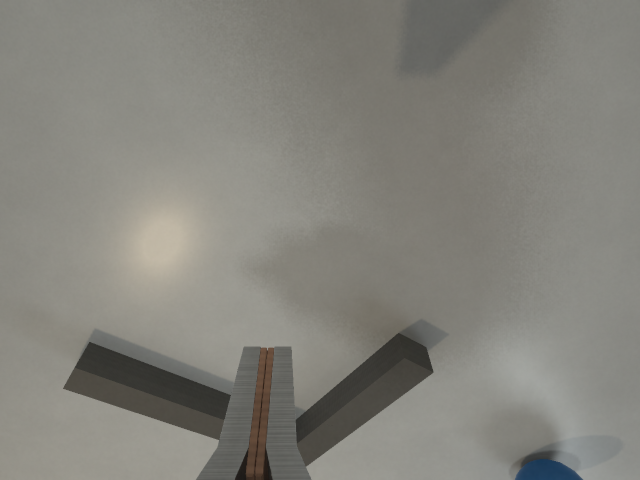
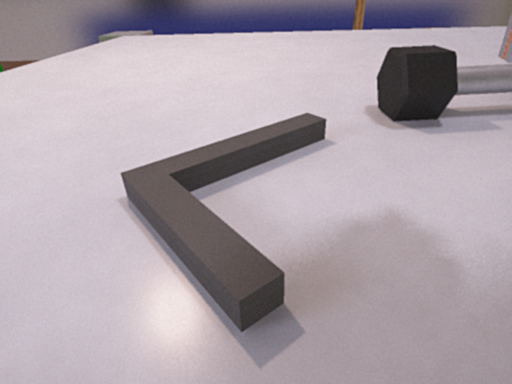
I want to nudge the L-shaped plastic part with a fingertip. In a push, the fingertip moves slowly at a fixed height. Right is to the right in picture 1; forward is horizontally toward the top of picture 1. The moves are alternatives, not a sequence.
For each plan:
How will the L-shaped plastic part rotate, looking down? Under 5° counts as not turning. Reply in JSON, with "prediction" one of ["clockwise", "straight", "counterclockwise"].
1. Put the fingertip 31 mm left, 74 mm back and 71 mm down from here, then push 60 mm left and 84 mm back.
{"prediction": "counterclockwise"}
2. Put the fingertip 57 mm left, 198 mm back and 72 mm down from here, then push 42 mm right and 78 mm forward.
{"prediction": "straight"}
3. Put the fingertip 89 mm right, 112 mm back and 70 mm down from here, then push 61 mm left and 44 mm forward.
{"prediction": "counterclockwise"}
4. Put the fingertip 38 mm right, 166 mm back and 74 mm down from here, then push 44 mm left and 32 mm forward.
{"prediction": "straight"}
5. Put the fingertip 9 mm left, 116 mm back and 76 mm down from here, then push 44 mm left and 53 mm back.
{"prediction": "straight"}
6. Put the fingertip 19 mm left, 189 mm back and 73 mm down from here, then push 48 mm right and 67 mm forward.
{"prediction": "counterclockwise"}
